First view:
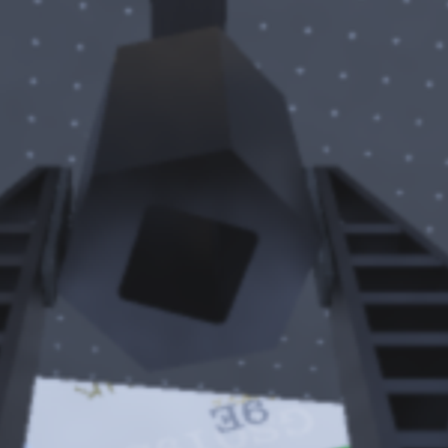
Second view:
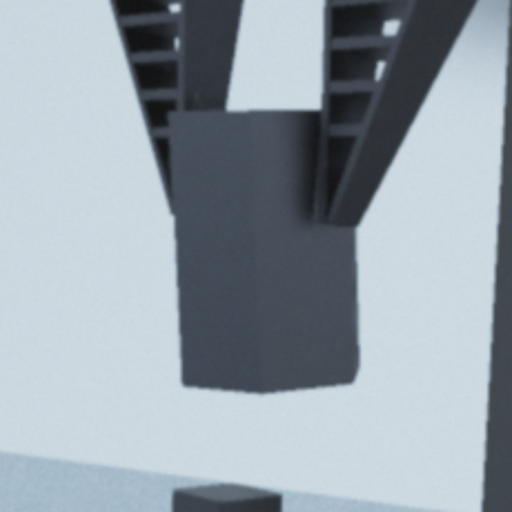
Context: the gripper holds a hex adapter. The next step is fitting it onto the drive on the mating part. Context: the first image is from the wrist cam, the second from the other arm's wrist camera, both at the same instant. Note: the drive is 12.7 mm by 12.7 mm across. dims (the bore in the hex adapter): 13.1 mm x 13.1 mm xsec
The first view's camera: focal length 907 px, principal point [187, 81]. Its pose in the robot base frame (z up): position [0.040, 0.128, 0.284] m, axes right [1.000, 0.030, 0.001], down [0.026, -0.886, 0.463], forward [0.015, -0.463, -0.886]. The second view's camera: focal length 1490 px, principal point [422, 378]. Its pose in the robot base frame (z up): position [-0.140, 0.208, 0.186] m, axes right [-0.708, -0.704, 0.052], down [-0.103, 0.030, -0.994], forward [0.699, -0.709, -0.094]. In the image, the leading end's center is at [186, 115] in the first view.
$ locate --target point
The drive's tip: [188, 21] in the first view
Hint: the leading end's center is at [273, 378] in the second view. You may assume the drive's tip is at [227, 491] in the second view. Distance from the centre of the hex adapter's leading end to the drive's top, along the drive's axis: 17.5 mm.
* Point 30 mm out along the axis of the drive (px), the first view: [188, 108]
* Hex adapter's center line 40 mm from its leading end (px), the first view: [187, 258]
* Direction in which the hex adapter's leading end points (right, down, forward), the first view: [0.00, -0.37, 0.93]
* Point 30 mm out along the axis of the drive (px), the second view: [235, 298]
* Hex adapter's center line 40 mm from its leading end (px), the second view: [264, 121]
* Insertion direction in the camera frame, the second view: [-0.05, 0.99, 0.09]
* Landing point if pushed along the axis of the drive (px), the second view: [269, 487]
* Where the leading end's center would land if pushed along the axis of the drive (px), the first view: [186, 64]
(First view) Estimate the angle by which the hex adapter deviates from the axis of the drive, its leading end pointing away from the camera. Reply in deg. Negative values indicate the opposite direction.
+6
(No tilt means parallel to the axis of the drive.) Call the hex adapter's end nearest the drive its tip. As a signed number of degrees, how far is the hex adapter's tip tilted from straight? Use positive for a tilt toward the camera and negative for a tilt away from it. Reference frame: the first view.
-6°
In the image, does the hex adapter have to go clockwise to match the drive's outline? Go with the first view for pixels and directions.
No.
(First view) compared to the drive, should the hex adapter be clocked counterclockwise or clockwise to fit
counterclockwise
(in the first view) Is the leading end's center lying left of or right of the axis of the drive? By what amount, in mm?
Left, 0.4 mm
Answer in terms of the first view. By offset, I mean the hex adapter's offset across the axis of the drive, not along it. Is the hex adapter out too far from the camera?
Yes
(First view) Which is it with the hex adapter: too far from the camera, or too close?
Too far from the camera, 8.2 mm.
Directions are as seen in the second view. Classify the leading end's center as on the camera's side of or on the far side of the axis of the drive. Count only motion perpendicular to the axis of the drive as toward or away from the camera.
Far side
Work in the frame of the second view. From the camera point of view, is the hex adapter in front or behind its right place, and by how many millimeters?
Behind, 5.1 mm
